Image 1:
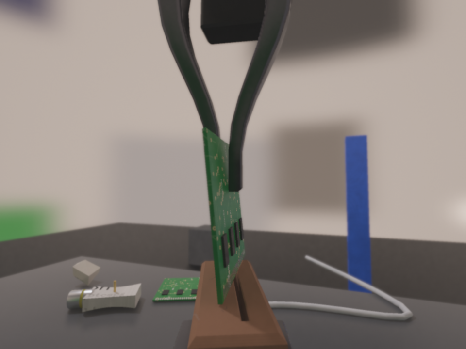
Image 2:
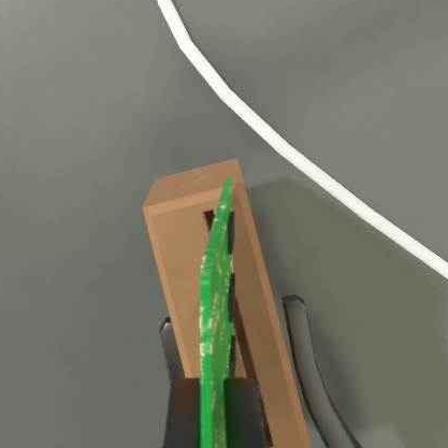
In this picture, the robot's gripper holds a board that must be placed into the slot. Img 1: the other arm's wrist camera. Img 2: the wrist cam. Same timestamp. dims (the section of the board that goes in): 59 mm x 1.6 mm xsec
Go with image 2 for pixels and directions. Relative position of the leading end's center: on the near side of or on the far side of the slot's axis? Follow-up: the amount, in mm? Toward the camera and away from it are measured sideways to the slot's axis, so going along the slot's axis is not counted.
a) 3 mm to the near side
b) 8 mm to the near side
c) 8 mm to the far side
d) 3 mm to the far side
b
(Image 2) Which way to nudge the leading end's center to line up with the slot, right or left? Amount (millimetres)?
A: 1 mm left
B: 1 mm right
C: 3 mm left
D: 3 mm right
B
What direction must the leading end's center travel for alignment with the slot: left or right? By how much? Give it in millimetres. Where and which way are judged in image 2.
right, 1 mm
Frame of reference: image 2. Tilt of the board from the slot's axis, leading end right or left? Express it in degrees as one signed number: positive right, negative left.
5
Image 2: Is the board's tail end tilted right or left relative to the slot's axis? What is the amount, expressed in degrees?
left, 5°
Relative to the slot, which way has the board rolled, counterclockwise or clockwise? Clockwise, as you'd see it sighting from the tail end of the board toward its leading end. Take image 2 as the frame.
clockwise
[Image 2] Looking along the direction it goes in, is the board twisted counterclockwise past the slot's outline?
No.
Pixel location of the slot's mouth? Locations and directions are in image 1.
(237, 282)
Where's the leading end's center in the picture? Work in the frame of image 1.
(234, 273)
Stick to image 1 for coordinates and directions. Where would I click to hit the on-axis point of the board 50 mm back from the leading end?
(224, 159)
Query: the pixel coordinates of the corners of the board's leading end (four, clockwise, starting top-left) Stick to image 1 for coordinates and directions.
(241, 255), (244, 254), (223, 303), (218, 303)
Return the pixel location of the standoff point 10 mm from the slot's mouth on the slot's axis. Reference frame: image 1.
(236, 257)
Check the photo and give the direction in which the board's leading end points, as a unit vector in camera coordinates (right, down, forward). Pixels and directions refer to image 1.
[0.09, 0.99, -0.04]
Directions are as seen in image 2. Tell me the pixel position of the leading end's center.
(230, 299)
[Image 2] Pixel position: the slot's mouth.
(239, 330)
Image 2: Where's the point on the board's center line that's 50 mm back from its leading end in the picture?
(212, 440)
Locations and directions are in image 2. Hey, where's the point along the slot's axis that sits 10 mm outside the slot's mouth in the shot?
(241, 351)
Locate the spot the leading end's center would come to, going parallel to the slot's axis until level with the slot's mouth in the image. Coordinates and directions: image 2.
(229, 297)
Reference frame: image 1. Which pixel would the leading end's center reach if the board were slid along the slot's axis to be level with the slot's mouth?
(234, 275)
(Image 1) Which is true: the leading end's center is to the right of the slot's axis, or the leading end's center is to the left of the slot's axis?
left
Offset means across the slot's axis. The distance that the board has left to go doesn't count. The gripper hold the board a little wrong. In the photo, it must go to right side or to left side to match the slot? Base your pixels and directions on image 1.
Right side
